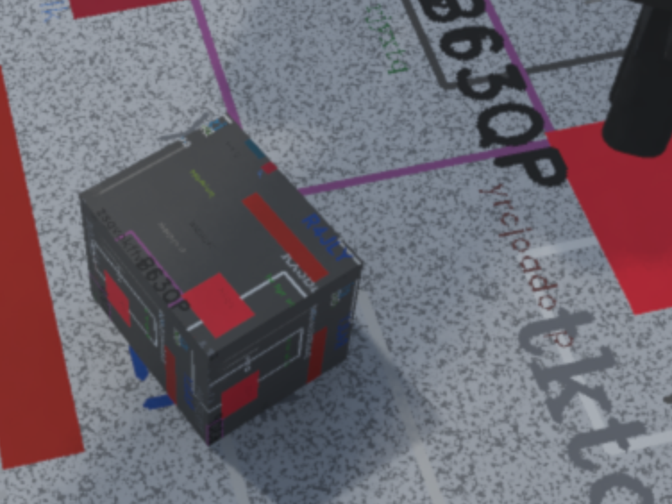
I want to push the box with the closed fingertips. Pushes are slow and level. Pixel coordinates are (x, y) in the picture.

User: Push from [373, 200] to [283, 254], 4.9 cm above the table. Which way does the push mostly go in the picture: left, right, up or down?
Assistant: left

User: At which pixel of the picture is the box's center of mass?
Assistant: [217, 279]

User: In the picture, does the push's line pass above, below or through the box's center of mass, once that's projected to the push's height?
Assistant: Below it

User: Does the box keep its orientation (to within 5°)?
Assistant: No
